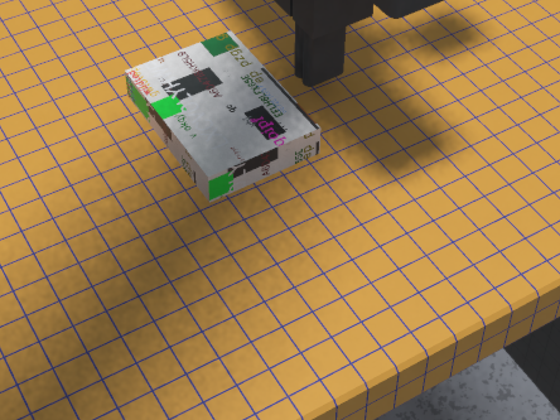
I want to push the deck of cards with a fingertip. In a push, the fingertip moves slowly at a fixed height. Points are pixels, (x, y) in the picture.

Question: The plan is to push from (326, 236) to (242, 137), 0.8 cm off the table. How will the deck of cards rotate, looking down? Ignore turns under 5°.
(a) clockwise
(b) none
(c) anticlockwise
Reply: b
